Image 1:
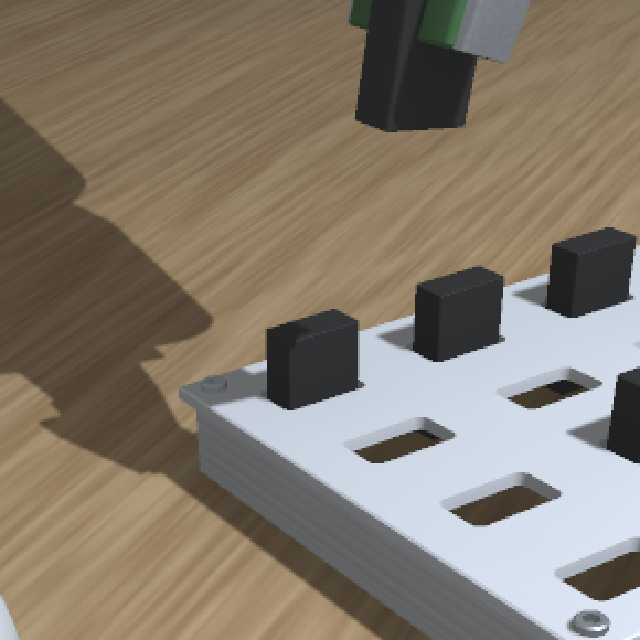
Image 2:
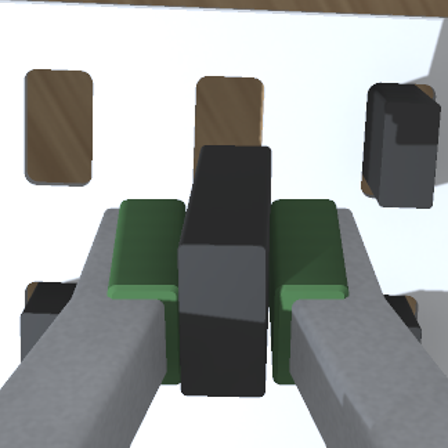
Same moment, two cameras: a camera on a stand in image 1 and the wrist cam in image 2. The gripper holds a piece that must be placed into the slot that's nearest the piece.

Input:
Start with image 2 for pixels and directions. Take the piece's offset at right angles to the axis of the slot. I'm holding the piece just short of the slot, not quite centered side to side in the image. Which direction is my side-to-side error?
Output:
Rightward.
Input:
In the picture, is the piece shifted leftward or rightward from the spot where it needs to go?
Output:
It's shifted rightward.
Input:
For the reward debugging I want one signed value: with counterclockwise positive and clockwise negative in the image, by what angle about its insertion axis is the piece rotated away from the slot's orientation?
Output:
2°
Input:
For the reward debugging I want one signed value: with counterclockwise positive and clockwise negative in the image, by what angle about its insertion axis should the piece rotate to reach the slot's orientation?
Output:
-2°
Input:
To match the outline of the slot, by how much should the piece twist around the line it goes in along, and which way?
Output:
Clockwise, 2°.
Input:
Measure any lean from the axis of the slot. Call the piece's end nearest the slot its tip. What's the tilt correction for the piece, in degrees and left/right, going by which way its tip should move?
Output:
3° left
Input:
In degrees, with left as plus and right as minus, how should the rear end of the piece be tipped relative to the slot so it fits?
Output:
-3°
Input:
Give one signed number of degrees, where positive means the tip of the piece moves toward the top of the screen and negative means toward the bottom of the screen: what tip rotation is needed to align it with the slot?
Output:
-8
